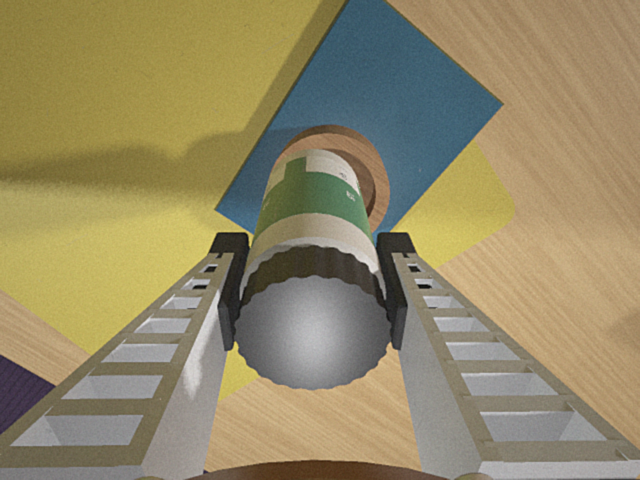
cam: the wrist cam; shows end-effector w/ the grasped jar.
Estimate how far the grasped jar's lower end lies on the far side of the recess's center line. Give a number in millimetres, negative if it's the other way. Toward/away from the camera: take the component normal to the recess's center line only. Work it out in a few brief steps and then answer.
Leading end at [312, 192], recess at [328, 195]
Gap along the axis ≈ 17.8 mm
Pushed straight in, it lands at [315, 179]
Its miss has a component of 15.1 px toward the camera
Scale that way ≈ 2.09 px/mm
Offset = 15.1 / 2.09 = 7.2 mm
Answer: -7.2
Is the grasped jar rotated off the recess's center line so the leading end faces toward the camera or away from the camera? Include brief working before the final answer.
If it were straight, the grasped jar would be seen about 19° from end-on
It's seen about 24° from end-on
Its tail end leans 24 - 19 = 5° away from the camera, so its leading end points toward the camera
Answer: Toward
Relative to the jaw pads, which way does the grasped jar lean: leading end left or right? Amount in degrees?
0 degrees
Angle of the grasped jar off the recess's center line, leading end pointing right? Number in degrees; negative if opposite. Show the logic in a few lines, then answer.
Leading end at [312, 192]
50 mm back along its center line: [313, 259]
If it were straight, that would be at [302, 247]
The difference has a component of 11.7 px right
At about 3.36 px/mm, that's 11.7 / 3.36 = 3.5 mm
Its tail end leans asin(3.5 / 50) = 4° that way, so its leading end points left
Answer: -4
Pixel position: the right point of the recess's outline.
[375, 202]
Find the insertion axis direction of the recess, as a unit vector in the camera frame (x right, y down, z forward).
[0.04, -0.45, 0.89]
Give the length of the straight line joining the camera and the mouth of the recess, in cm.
17.8 cm
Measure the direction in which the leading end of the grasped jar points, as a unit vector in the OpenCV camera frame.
[-0.02, -0.52, 0.86]
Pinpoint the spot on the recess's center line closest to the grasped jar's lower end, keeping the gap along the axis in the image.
[327, 210]
